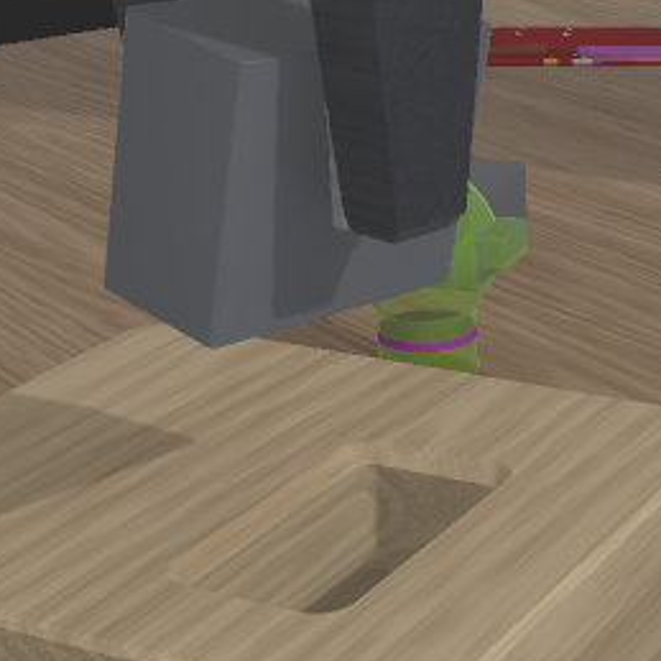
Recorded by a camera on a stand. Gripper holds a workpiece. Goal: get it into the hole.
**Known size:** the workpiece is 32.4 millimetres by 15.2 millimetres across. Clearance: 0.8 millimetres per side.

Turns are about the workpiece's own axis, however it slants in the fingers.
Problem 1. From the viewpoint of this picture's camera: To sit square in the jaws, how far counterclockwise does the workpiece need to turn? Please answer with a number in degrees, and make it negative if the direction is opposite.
-6

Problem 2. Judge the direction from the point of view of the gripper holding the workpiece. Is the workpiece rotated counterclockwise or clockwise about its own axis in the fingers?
counterclockwise

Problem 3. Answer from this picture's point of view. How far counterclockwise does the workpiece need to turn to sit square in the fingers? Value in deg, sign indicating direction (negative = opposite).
-6

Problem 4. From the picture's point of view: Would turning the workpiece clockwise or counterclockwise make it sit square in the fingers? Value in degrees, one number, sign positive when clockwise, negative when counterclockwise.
6

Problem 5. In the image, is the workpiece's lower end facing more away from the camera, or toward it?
away
